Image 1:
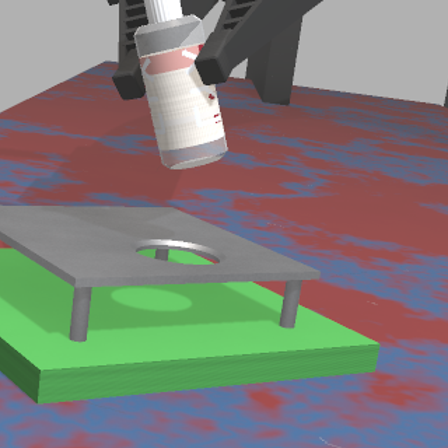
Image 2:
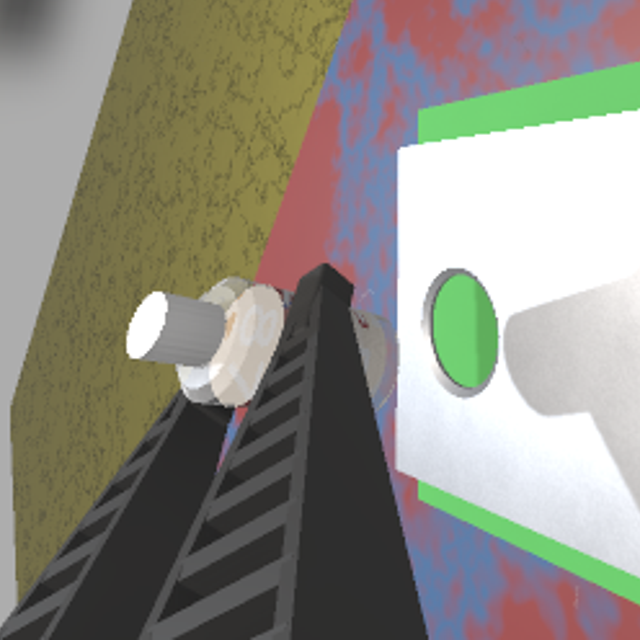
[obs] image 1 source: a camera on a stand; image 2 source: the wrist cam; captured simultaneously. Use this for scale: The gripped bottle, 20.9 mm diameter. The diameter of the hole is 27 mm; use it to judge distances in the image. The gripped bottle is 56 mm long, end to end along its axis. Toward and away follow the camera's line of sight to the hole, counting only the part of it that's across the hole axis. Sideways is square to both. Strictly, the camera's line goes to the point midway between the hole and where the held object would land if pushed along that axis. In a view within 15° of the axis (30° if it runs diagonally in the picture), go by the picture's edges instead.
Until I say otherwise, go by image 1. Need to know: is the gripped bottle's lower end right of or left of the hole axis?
right
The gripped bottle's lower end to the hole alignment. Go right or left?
left
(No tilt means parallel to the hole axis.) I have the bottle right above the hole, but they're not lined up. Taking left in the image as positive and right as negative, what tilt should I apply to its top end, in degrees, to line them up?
-20°
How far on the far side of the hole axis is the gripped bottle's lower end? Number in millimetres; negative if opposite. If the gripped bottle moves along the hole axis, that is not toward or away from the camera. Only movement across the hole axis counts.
3.5
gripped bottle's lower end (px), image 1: (196, 162)
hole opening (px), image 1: (178, 251)
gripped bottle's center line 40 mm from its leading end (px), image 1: (168, 32)
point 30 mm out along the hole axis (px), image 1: (190, 157)
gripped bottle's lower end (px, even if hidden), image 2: (370, 365)
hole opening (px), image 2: (457, 330)
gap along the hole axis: 28.2 mm
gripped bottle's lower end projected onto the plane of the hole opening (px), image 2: (463, 346)
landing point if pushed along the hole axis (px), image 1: (184, 249)
